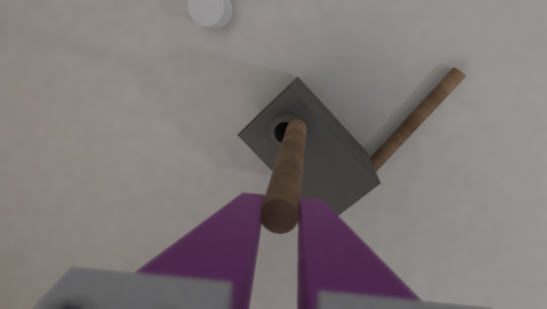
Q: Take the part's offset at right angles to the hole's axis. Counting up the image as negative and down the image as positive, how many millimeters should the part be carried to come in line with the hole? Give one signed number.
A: +1.8 mm
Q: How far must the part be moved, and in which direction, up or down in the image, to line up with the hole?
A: 1.8 mm down
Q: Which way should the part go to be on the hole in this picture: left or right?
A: left
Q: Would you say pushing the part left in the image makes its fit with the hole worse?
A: No
